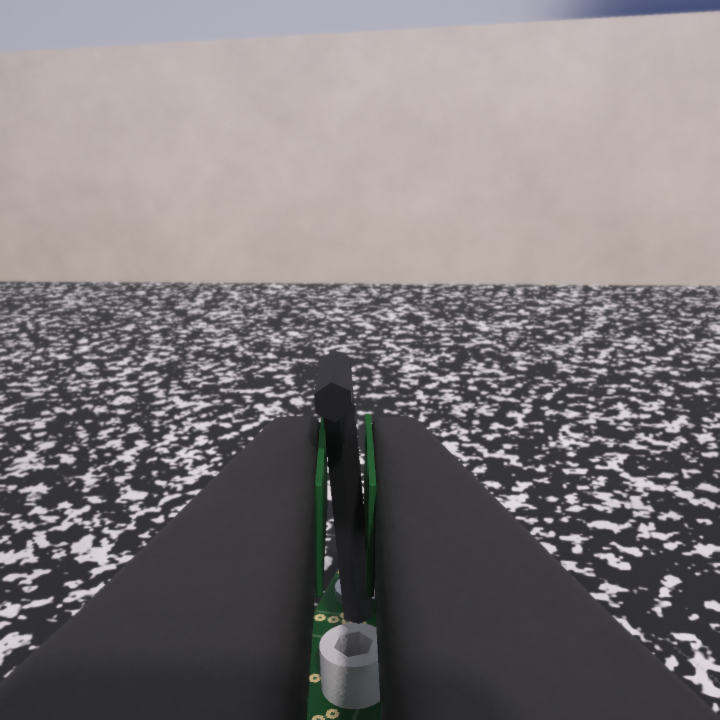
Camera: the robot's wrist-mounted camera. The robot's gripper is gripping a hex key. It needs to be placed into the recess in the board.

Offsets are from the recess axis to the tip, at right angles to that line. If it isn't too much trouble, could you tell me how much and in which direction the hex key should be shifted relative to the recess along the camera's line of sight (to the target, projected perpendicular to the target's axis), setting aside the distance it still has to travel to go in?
3.4 mm toward the camera
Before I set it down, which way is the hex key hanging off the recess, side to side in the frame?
Right
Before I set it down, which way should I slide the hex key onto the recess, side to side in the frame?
Left
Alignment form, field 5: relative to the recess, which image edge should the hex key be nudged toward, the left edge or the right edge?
Left edge
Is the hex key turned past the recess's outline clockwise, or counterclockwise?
counterclockwise
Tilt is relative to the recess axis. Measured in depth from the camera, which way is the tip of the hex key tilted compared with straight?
Toward the camera
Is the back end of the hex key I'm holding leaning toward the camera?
No.
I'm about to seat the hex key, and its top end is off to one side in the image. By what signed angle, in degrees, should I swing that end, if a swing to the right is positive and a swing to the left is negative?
3°
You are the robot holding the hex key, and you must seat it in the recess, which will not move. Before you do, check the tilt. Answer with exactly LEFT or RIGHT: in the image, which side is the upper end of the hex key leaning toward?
LEFT
